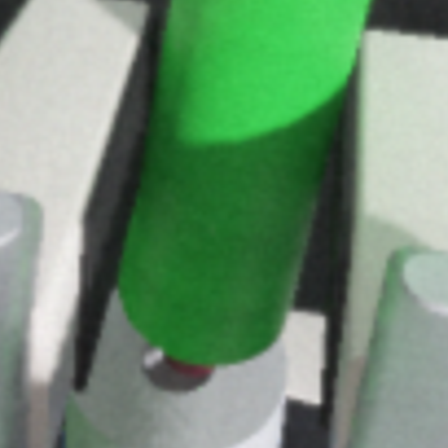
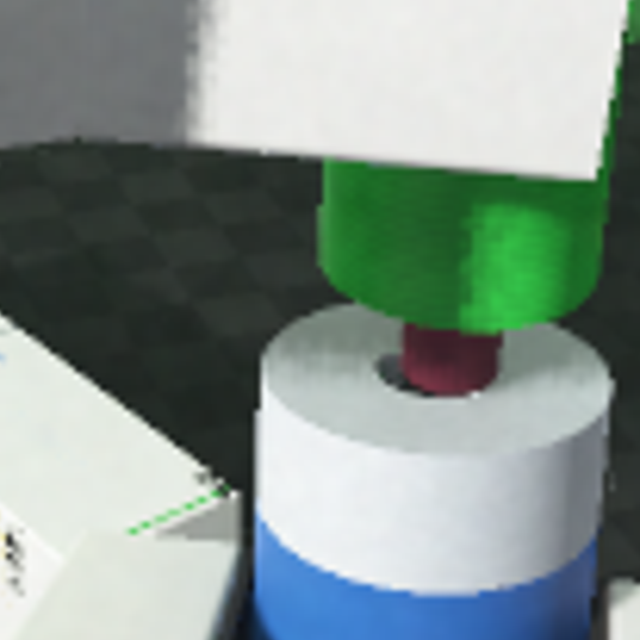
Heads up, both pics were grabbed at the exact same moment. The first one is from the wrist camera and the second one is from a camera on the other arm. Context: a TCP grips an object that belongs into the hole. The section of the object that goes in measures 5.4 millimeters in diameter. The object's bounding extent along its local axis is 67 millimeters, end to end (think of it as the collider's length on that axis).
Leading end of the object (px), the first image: [191, 351]
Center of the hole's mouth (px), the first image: [177, 360]
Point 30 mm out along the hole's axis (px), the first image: [197, 79]
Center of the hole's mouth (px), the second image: [436, 370]
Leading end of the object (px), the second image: [449, 368]
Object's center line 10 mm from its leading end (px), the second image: [463, 205]
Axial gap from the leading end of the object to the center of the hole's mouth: 1 mm
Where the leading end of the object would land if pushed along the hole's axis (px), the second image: [448, 379]
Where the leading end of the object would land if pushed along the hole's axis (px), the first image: [190, 356]
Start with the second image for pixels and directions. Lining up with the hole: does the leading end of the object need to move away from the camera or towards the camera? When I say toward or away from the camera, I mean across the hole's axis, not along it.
Away
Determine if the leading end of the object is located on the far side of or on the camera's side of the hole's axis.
Camera's side
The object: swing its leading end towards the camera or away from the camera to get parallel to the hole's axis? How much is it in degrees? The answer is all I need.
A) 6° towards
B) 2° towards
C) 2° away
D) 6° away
A
